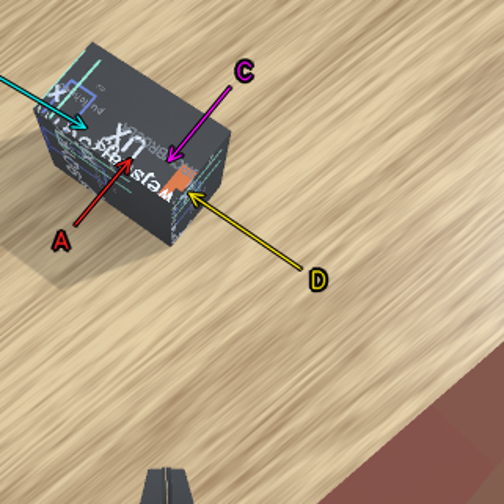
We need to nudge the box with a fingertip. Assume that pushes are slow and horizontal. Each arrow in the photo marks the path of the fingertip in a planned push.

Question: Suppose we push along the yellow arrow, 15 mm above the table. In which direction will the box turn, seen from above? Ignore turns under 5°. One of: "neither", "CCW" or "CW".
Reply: neither
